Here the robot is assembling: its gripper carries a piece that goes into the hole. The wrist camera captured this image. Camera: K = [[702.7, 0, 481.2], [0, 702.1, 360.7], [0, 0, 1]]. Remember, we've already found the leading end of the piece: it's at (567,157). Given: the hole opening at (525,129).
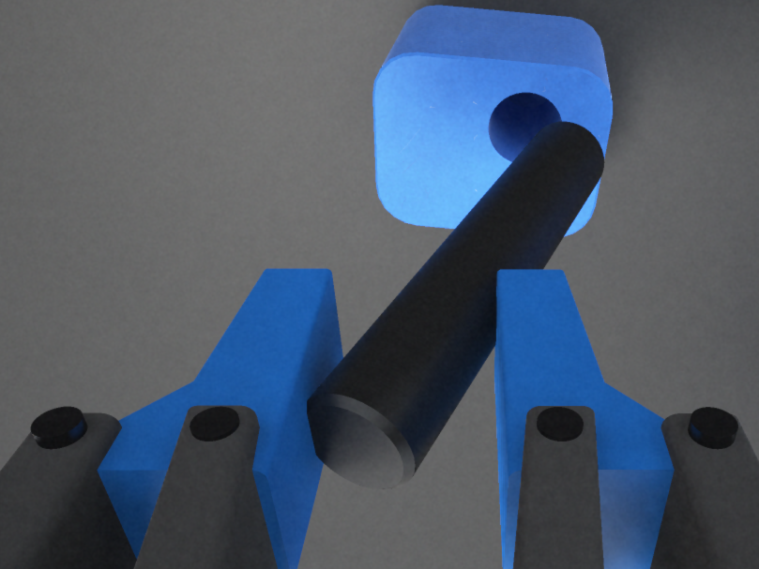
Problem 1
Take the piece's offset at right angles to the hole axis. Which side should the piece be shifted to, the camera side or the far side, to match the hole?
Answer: The camera side, 1.1 mm.
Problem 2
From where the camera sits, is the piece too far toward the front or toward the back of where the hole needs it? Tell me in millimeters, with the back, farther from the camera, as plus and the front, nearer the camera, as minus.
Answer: +1.1 mm
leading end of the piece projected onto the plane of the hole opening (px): (566,134)
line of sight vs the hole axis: 22 deg
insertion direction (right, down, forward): [0.08, -0.65, 0.76]
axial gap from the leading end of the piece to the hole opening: 12.0 mm
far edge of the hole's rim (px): (525,164)
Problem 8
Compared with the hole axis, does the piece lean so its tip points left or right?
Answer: right
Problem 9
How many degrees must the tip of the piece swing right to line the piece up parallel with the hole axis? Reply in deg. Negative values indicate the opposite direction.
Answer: -19
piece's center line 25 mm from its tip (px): (525,214)
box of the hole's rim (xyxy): [488, 92, 562, 164]
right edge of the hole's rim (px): (562,129)
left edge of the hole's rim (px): (488,130)
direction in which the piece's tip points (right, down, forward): [0.39, -0.61, 0.69]
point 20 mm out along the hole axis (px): (522,170)
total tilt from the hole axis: 19 deg
